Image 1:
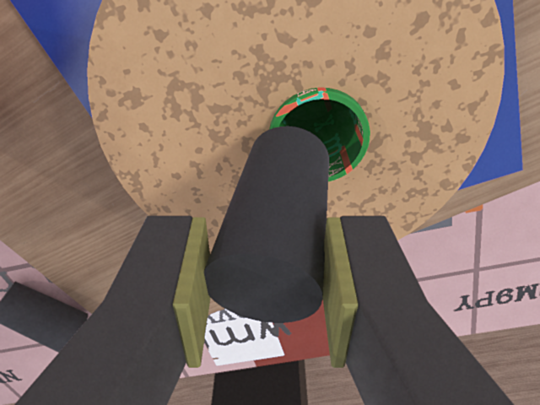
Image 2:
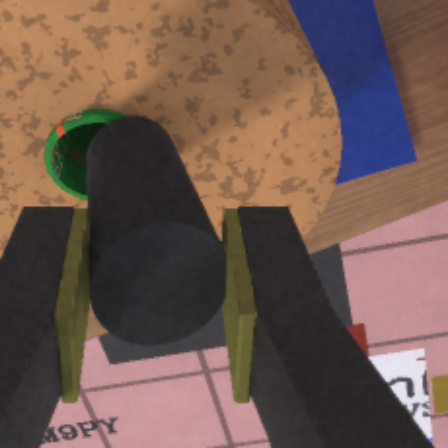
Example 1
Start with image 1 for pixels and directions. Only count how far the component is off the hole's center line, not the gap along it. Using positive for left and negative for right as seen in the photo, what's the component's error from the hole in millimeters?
+8.1 mm

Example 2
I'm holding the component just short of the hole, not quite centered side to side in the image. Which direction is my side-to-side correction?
Rightward.

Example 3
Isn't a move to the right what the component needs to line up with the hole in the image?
Yes

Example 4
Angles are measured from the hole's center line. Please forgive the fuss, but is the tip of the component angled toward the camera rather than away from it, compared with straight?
Yes

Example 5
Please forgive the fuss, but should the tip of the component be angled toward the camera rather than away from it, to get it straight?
No

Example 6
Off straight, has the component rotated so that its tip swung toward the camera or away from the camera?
Toward the camera

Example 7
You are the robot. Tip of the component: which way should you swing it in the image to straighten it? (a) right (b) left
b

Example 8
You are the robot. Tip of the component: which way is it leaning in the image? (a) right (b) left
a

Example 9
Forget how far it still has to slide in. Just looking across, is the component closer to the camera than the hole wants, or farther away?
farther away

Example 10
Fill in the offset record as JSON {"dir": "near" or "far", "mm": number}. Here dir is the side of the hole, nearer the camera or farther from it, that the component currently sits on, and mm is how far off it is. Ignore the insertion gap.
{"dir": "far", "mm": 2.3}

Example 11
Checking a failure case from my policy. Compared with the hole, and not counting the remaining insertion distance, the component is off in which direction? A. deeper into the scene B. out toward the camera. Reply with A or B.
A
